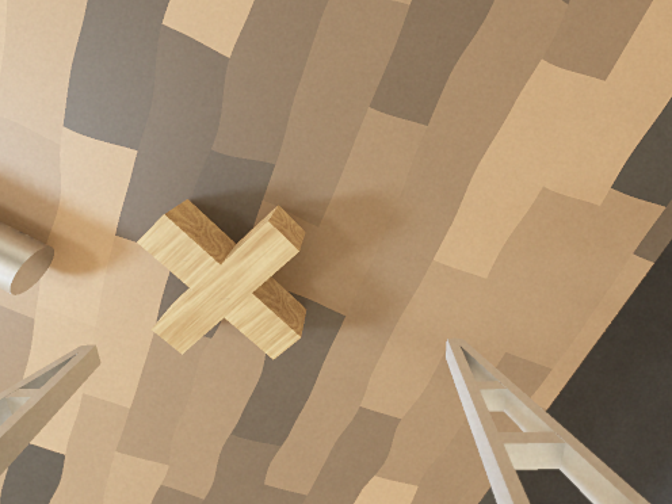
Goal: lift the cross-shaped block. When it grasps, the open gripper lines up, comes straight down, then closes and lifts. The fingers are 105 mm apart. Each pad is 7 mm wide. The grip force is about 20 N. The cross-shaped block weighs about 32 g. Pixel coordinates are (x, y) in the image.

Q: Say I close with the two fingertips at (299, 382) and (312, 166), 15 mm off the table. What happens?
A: A finger catches its edge, and pushes it aside.
